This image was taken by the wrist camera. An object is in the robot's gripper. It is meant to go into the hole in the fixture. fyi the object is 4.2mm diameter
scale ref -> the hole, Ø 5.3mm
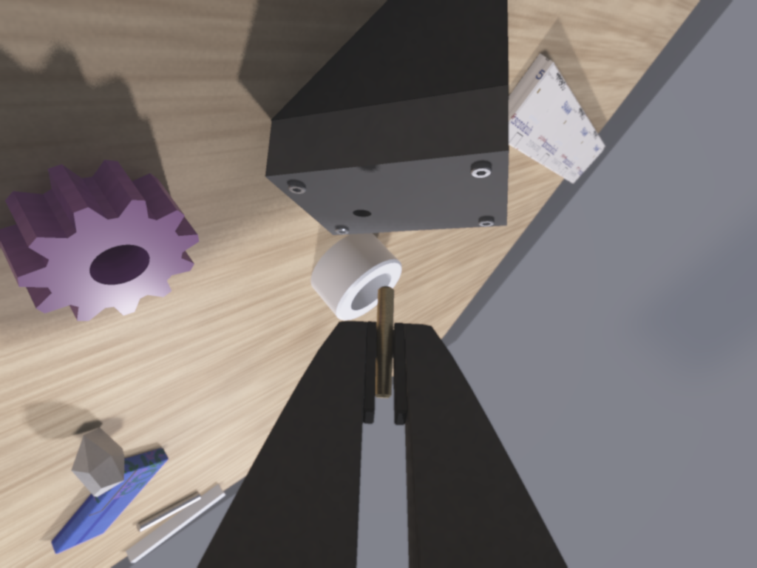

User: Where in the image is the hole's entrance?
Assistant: [362, 213]

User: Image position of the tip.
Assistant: [386, 287]

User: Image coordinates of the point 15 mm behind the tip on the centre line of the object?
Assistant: [384, 346]

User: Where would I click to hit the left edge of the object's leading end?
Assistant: [380, 287]

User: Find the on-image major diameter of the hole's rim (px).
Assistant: 19 px

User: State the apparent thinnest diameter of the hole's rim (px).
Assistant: 7 px

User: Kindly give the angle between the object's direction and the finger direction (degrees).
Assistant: 28°

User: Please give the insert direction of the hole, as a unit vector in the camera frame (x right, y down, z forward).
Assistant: [0.05, -0.98, 0.20]

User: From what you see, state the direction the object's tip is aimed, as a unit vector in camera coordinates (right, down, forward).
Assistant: [0.04, -0.95, 0.32]

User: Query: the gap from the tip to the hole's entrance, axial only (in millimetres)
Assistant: 21.9 mm

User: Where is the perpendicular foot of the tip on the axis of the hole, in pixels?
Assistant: [357, 290]

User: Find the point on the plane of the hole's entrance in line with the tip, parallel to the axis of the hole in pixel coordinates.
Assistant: [390, 206]

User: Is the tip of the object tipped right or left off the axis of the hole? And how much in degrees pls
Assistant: Left, 1°

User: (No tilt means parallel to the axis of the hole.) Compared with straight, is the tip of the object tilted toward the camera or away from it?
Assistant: The tip is tilted 7° away from the camera.

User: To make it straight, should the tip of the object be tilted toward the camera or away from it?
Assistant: The tip should be tilted 7° toward the camera.

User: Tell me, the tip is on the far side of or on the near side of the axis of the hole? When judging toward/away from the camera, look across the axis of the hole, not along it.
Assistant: Near side

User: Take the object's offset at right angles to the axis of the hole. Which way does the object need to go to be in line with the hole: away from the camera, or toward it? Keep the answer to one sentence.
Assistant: It needs to go away from the camera.
